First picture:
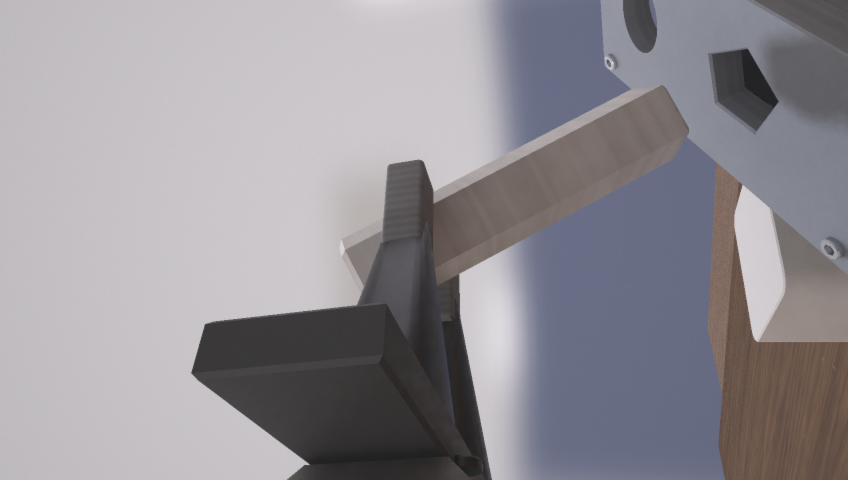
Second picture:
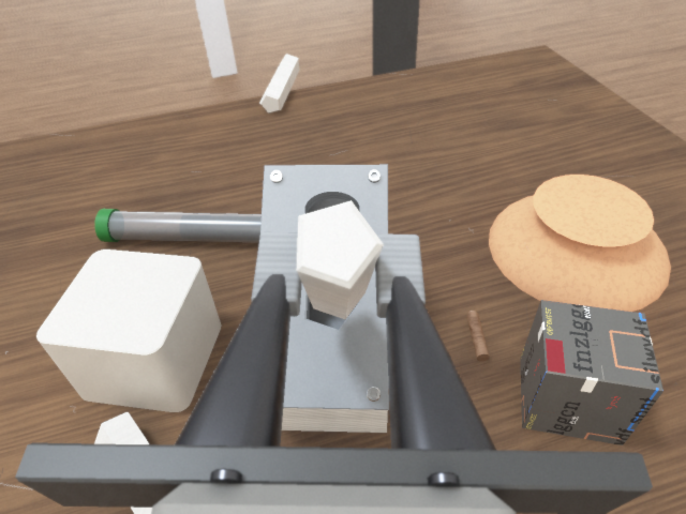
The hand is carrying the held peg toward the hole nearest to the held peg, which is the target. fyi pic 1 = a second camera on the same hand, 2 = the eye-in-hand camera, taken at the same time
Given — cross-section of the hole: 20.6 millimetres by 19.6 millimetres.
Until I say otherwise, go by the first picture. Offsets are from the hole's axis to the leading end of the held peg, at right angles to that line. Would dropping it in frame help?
Yes
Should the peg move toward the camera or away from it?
away
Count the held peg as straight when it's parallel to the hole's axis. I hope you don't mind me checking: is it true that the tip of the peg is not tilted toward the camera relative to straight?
Yes
